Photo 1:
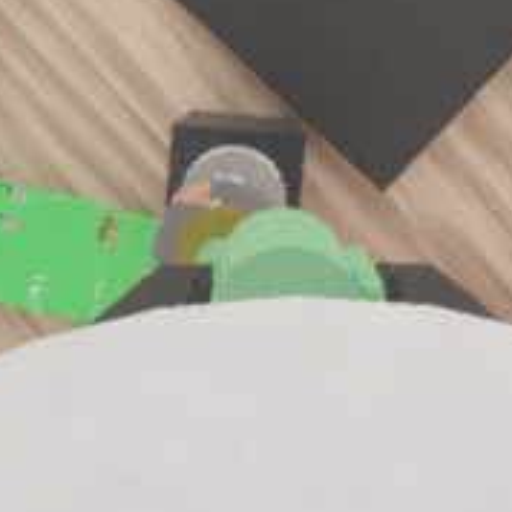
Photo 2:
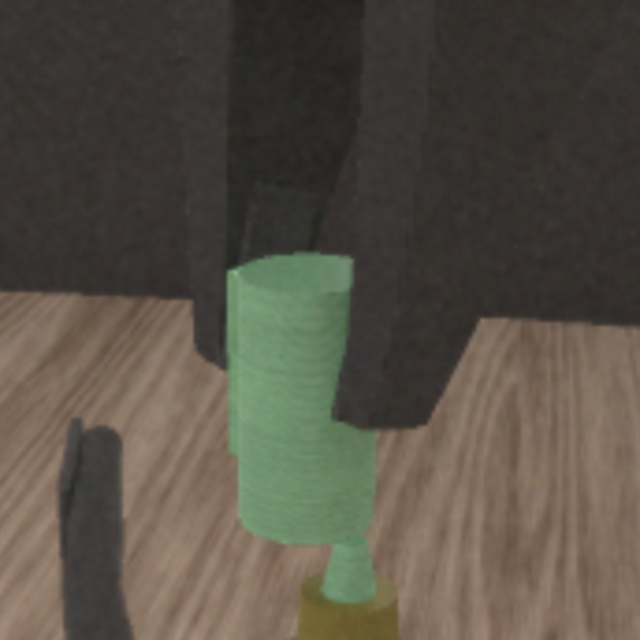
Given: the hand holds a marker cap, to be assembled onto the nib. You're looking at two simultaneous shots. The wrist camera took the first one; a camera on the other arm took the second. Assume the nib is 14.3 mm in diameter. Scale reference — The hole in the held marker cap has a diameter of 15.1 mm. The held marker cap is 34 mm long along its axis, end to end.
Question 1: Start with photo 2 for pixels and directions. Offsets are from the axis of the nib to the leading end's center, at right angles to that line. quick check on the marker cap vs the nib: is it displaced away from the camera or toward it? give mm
away from the camera, 6 mm

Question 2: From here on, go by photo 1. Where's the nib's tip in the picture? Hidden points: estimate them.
(219, 271)

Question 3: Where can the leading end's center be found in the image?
(281, 271)

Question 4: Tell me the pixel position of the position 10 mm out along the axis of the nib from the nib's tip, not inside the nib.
(217, 285)

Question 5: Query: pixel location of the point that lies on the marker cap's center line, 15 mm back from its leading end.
(284, 292)

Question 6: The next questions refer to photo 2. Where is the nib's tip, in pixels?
(351, 539)

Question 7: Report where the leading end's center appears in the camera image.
(306, 517)

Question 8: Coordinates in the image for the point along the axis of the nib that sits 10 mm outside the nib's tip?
(353, 468)

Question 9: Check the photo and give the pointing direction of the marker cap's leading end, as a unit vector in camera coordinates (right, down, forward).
[0.01, 0.92, 0.40]

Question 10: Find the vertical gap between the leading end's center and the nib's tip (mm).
0 mm

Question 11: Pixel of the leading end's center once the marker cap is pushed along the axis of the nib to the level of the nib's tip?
(306, 518)

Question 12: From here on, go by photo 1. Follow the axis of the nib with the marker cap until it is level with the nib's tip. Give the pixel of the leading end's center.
(281, 270)

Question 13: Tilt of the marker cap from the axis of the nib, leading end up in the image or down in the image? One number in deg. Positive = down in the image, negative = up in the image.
0.0

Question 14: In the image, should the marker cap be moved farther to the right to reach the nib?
No

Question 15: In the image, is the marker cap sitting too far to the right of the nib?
Yes
